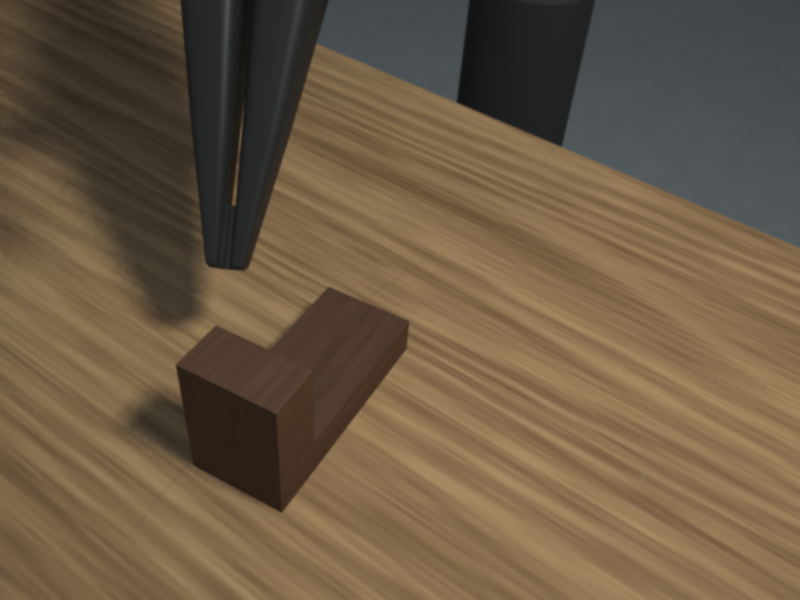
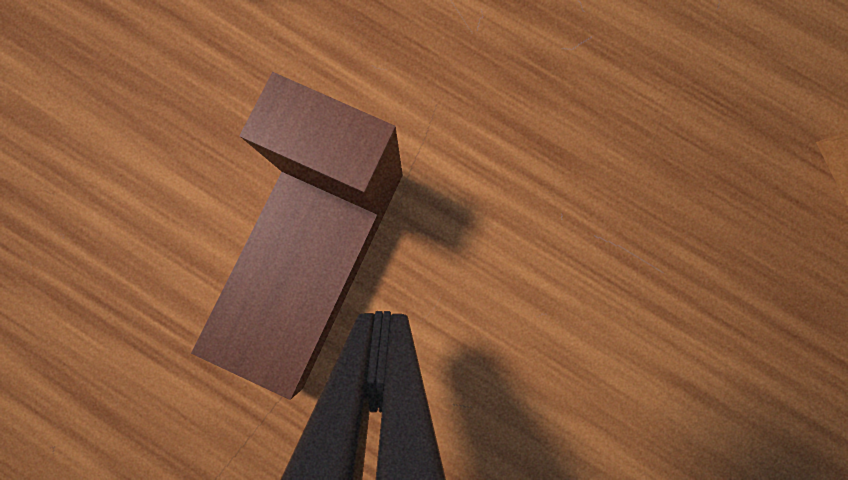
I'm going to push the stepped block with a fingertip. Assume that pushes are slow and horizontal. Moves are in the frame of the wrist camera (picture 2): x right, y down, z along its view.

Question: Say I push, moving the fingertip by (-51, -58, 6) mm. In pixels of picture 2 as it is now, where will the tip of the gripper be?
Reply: (217, 128)

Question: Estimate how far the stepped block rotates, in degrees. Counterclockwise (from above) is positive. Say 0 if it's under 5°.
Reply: 0

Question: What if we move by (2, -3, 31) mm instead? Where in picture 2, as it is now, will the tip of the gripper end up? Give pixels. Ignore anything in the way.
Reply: (396, 299)

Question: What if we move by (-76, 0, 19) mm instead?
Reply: (160, 314)

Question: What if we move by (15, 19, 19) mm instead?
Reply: (434, 371)
